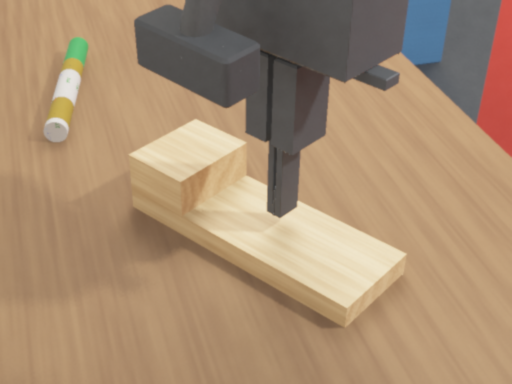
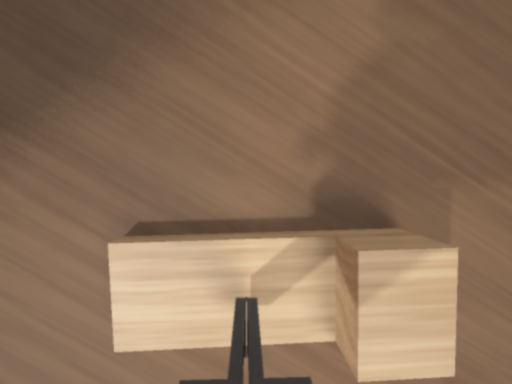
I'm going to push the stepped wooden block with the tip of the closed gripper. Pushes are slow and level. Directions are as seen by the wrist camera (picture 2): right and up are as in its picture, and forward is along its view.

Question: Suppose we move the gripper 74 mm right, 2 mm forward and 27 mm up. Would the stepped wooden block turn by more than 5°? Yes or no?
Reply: No

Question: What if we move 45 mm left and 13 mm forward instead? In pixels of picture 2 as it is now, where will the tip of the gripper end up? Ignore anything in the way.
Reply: (162, 299)

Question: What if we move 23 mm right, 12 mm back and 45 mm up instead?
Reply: (299, 221)

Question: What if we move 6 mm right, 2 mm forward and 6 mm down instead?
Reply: (258, 323)
